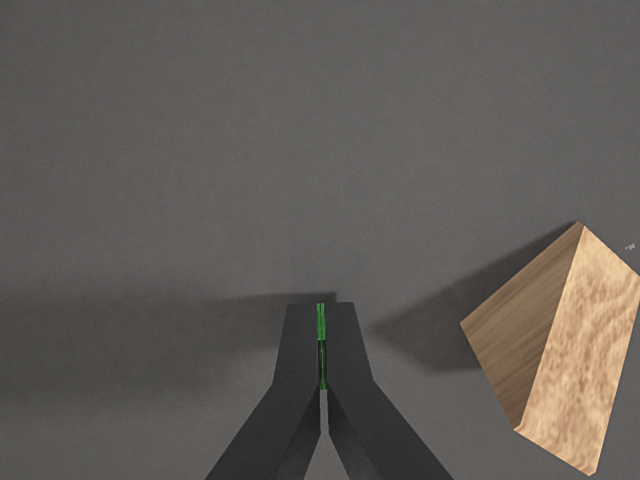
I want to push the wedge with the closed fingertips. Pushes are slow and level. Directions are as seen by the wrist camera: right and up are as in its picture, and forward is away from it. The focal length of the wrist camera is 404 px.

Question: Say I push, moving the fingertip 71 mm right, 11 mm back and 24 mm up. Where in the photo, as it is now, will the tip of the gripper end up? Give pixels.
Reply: (578, 249)

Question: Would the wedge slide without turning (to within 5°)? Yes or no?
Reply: No

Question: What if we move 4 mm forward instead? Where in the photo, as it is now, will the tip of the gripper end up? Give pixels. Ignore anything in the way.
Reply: (321, 325)

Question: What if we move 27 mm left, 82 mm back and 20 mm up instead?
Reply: (52, 310)

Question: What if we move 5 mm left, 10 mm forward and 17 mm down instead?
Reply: (306, 374)
